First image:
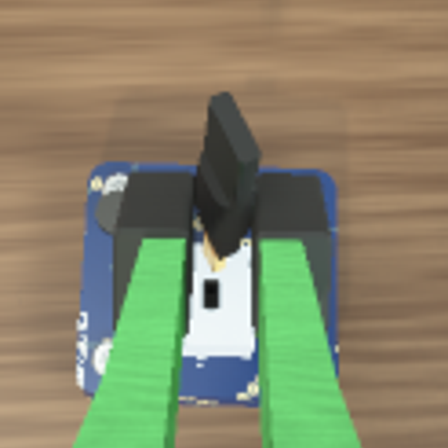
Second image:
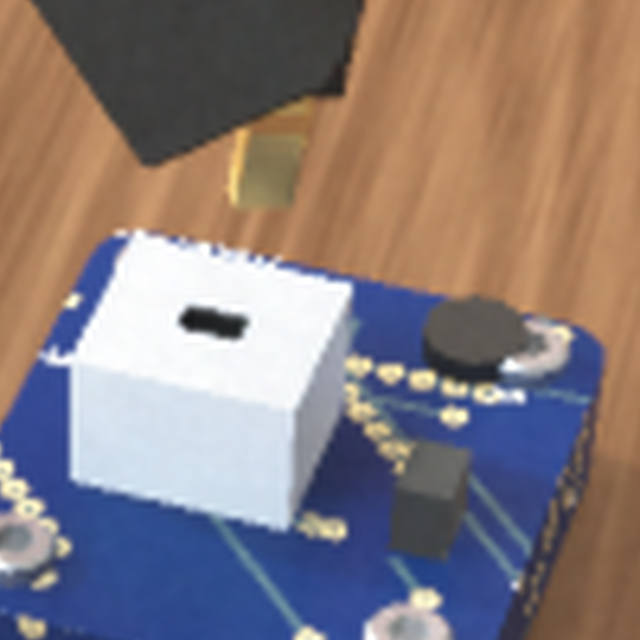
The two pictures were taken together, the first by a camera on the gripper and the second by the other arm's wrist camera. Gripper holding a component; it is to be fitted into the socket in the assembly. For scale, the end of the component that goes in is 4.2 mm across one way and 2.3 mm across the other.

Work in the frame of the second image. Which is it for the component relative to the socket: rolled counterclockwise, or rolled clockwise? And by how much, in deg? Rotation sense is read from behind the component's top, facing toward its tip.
Can't tell exactly from this view: probably between 11° counterclockwise and 43° counterclockwise. A closer look or another angle would help.

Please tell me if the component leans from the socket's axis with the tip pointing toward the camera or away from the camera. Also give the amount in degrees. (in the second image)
Away, 3°

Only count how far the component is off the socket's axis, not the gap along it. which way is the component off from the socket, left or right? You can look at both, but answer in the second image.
right

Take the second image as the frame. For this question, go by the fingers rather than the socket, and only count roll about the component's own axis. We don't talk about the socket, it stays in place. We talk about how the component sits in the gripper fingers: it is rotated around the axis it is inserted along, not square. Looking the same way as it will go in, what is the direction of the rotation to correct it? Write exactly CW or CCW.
CW
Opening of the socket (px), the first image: (211, 294)
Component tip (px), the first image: (213, 259)
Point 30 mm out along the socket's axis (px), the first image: (218, 246)
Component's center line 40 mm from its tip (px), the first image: (233, 138)
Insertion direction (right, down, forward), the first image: [-0.05, 0.32, 0.94]
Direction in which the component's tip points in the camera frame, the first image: [-0.08, 0.44, 0.89]
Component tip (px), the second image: (260, 197)
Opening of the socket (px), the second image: (213, 322)
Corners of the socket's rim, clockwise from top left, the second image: (187, 304), (249, 318), (238, 340), (176, 326)
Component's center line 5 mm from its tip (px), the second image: (272, 136)
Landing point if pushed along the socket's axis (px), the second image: (253, 331)
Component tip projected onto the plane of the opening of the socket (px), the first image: (211, 275)

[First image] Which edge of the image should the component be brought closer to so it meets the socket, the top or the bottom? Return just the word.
bottom

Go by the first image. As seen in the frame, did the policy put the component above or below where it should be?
Above
